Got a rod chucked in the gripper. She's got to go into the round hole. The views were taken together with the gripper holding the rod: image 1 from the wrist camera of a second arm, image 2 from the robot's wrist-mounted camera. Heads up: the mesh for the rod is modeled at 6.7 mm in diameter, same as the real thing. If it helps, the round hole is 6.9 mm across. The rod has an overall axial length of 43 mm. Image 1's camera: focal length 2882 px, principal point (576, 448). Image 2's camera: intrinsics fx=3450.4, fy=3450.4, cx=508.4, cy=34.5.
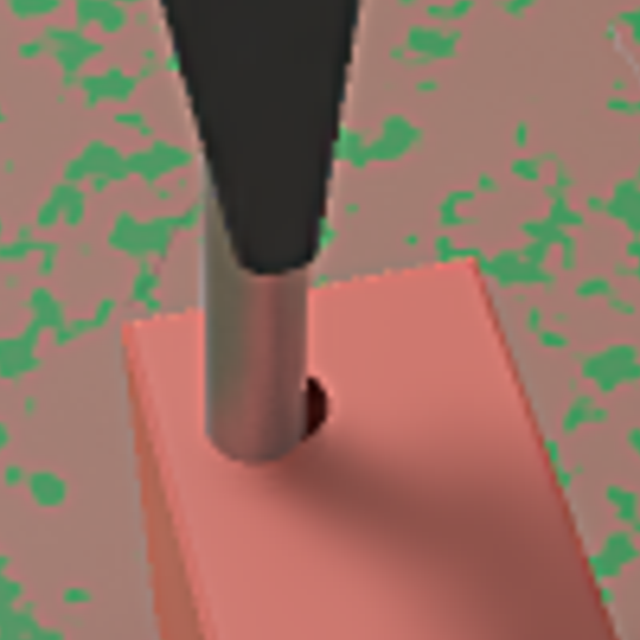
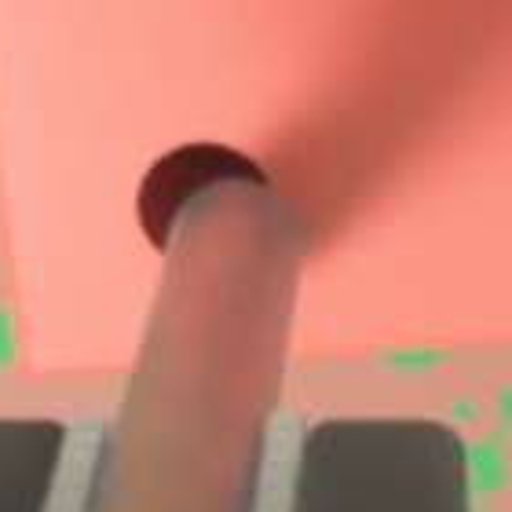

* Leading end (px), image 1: (254, 424)
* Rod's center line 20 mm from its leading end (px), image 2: (203, 394)
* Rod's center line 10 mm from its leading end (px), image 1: (255, 326)
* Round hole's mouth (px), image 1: (278, 406)
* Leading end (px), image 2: (237, 243)
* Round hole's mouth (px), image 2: (205, 206)
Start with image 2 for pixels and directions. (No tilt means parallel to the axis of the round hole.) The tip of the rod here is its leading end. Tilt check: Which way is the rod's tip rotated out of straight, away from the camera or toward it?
The tip is rotated 3° away from the camera.
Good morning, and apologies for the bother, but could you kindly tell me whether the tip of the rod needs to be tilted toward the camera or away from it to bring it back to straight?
Toward
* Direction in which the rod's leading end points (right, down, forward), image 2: [0.00, -0.27, 0.96]
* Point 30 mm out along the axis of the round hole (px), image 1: (261, 89)
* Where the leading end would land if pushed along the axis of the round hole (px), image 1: (254, 427)
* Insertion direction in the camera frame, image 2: [0.00, -0.32, 0.95]
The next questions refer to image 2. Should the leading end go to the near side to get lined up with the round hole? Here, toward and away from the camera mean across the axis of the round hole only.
Yes
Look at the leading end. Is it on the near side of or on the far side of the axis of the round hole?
Far side
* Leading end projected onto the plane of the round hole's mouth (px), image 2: (238, 241)
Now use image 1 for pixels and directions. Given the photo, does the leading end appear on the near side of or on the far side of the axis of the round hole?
Near side
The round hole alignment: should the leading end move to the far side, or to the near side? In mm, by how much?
Far side, 1.7 mm
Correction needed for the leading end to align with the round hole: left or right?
Right
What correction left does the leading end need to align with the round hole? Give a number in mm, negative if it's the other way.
-1.7
